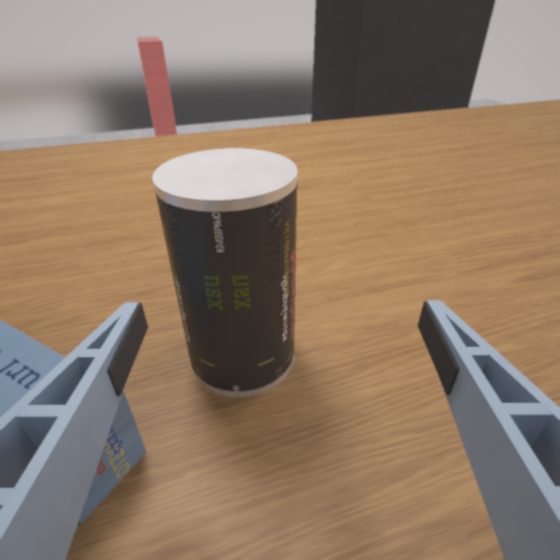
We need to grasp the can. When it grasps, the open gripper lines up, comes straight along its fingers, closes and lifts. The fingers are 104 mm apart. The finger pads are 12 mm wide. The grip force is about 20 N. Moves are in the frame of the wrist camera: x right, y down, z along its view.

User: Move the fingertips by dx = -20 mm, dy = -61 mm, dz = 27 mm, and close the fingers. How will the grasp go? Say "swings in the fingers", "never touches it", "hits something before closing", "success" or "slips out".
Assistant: success
